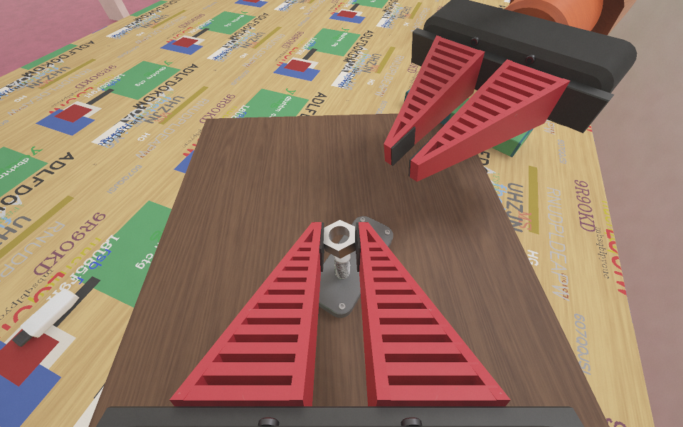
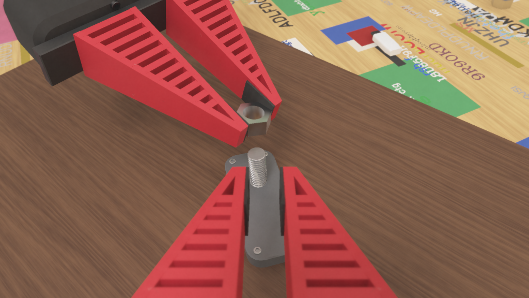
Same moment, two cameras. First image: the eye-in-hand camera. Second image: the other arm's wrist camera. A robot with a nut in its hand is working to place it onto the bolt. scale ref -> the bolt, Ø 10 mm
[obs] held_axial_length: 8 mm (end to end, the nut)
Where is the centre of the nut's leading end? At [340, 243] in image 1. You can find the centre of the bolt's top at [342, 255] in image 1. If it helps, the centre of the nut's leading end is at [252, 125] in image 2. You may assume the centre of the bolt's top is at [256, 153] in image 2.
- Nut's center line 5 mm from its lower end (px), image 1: [339, 238]
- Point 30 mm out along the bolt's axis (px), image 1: [342, 228]
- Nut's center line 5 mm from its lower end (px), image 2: [253, 118]
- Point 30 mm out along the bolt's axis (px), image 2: [253, 111]
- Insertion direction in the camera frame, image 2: [0.03, 0.68, 0.74]
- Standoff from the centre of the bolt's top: 18.8 mm
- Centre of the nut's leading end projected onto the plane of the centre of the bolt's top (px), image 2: [254, 150]
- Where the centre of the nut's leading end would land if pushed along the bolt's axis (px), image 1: [340, 259]

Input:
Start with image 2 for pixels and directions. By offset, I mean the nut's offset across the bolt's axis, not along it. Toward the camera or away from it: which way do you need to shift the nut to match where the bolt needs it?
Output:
Toward

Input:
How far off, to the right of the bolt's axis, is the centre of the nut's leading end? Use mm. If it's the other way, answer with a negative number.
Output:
-0.8

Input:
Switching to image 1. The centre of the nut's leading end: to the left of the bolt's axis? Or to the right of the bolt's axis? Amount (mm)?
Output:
0.9 mm left

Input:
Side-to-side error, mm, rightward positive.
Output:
-0.9 mm
